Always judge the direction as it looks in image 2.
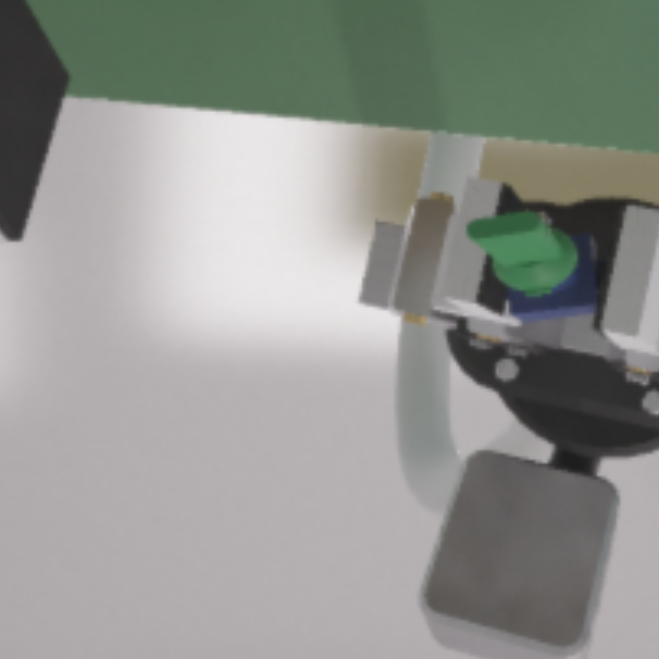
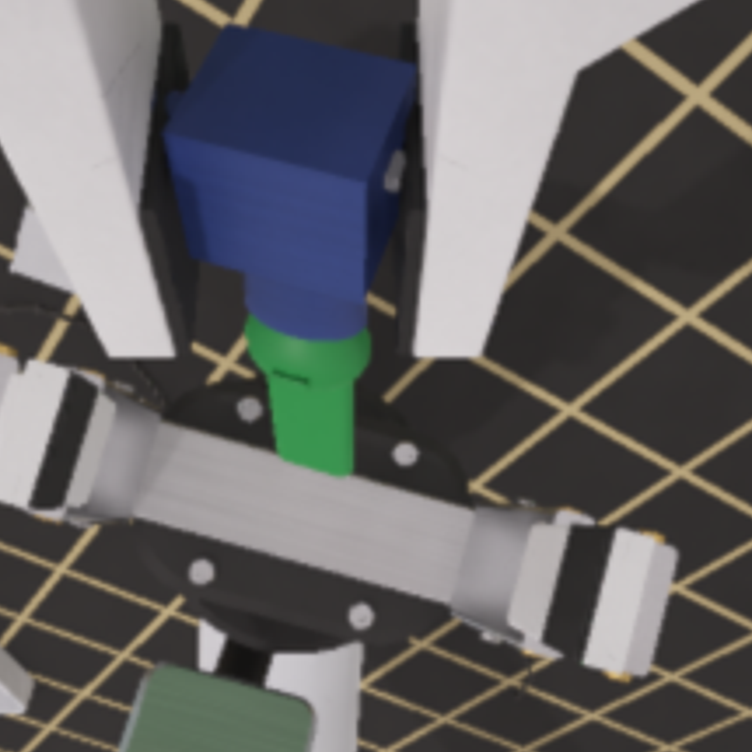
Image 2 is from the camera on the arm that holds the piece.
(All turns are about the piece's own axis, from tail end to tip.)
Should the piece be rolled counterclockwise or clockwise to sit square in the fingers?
Counterclockwise
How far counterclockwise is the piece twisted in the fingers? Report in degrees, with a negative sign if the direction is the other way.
-18.6
